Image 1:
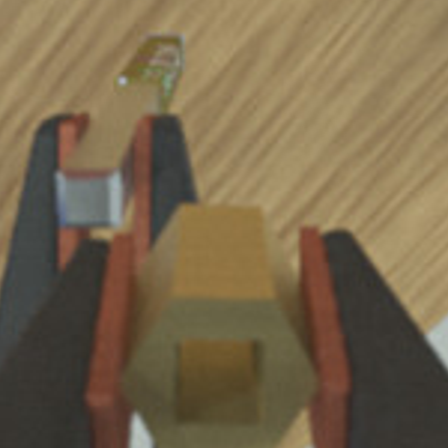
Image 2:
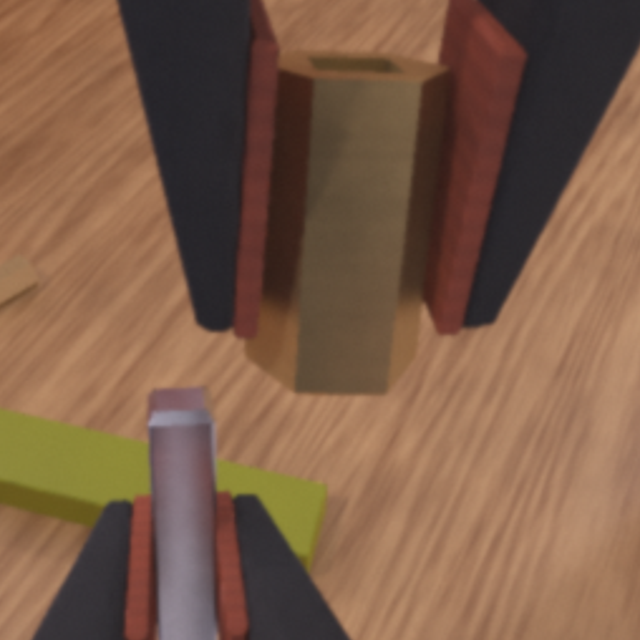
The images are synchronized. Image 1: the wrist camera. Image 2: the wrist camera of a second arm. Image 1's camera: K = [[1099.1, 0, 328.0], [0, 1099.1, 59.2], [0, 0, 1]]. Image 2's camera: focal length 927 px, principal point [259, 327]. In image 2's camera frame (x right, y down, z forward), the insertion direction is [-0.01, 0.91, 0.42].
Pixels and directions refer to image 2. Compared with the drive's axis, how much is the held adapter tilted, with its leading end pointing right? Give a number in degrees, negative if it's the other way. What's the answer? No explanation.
-2

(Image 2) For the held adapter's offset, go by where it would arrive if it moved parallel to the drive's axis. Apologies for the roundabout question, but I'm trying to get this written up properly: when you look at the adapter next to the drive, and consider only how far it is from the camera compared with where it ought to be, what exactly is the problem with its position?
It's too close to the camera

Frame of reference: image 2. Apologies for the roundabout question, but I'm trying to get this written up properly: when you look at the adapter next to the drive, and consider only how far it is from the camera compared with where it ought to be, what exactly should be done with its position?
Move it farther from the camera

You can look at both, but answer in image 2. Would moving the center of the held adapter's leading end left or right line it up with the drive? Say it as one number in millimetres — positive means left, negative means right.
14
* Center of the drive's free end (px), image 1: [88, 201]
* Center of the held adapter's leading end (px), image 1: [217, 269]
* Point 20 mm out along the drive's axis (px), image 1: [55, 265]
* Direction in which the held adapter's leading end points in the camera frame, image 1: [-0.11, -0.14, 0.98]
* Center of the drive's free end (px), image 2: [180, 398]
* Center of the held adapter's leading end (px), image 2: [330, 360]
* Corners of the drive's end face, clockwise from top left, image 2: [152, 387], [205, 384], [209, 411], [152, 414]
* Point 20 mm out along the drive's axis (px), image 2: [174, 196]
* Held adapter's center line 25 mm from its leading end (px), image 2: [353, 72]
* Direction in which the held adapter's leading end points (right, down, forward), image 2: [-0.04, 0.91, 0.42]
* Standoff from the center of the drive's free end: 6 mm
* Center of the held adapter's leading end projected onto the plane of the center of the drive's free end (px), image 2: [327, 421]
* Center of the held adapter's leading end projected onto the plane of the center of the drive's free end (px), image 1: [219, 249]
